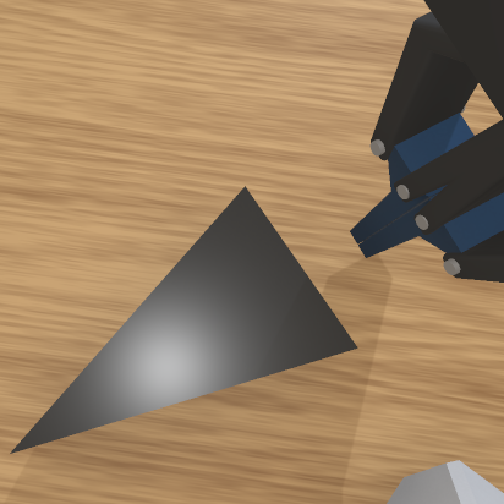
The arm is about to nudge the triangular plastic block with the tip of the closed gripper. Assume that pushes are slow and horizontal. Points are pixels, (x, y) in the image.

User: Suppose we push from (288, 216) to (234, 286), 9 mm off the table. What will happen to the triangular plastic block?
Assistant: It slides along with almost no turn.
